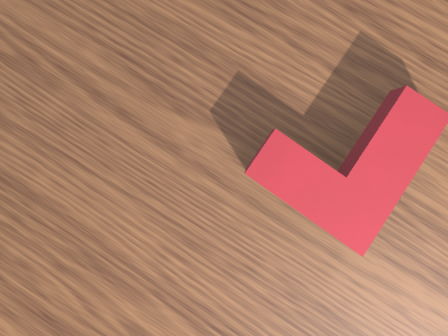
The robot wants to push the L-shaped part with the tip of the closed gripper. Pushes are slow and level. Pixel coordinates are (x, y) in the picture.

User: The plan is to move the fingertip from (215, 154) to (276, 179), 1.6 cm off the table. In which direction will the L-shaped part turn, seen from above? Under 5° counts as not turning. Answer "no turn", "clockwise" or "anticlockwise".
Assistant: anticlockwise
